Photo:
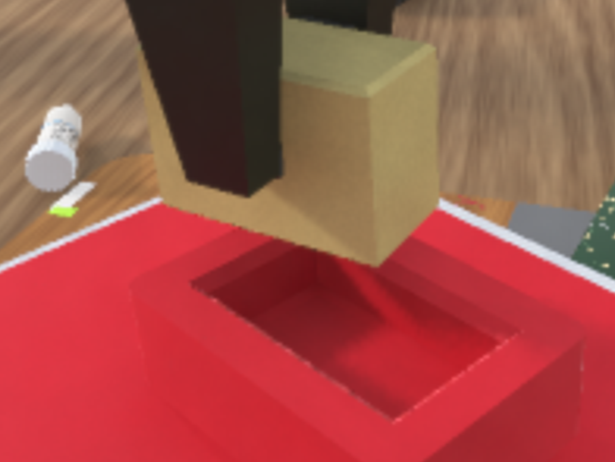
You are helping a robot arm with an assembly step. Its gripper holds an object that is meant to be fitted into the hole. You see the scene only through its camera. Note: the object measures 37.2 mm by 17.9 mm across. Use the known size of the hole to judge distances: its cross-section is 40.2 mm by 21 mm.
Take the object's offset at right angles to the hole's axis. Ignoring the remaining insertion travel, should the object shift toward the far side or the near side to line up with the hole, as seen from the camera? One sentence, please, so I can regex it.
It should shift toward the near side.
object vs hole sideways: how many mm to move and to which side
6 mm, right
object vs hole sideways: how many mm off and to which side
6 mm, left
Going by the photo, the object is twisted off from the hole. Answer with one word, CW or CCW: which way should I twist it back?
CW
